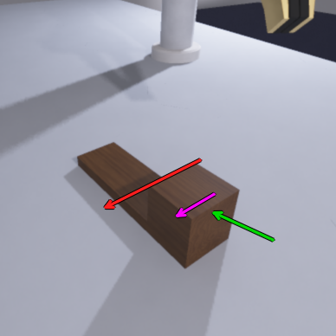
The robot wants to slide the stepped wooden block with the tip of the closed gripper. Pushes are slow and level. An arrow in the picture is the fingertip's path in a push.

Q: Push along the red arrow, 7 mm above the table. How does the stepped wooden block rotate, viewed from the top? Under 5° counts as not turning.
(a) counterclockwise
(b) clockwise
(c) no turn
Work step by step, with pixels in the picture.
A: The push goes from (199, 160) to (105, 207).
In the picture, it goes mostly left.
The center of mass is at (161, 197). Projected to the push's height, it's at (160, 205).
The push's line passes above the center of mass.
Pushing left, above the center of mass, turns it counterclockwise.
Answer: a
